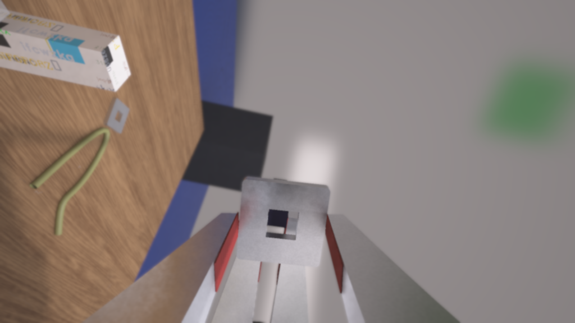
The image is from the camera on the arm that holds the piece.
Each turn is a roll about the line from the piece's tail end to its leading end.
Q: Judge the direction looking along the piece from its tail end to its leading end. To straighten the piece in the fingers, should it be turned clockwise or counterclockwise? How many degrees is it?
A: Counterclockwise, 6 degrees
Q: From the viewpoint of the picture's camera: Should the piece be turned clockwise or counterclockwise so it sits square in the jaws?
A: Counterclockwise
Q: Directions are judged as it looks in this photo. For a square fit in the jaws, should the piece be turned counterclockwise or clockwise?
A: Counterclockwise
